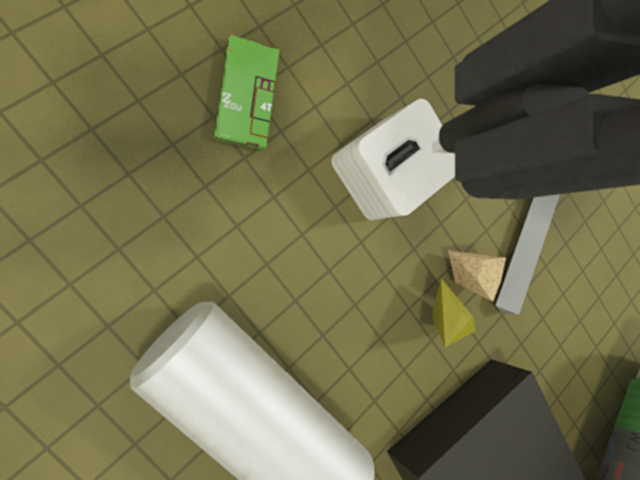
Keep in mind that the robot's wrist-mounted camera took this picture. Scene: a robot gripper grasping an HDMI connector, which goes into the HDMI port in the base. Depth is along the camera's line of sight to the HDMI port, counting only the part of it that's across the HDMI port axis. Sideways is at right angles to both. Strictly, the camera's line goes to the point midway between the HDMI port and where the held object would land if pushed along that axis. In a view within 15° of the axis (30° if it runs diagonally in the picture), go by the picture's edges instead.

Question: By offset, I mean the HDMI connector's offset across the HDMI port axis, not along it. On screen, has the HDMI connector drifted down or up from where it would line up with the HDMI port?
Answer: Down

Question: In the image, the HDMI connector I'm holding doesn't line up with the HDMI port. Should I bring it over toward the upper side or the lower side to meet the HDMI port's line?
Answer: upper

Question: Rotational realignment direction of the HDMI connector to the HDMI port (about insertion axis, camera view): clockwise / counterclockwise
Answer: counterclockwise

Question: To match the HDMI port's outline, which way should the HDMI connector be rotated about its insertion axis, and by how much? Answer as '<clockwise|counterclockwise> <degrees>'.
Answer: counterclockwise 36

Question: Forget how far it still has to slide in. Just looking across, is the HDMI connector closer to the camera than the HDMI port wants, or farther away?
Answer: farther away

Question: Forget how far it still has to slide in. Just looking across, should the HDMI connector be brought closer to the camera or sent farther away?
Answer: closer

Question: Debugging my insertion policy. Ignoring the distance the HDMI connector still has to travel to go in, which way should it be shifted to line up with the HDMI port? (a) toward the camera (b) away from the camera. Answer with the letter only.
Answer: a

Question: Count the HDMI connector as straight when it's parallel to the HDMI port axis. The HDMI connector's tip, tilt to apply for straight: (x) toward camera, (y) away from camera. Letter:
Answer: x
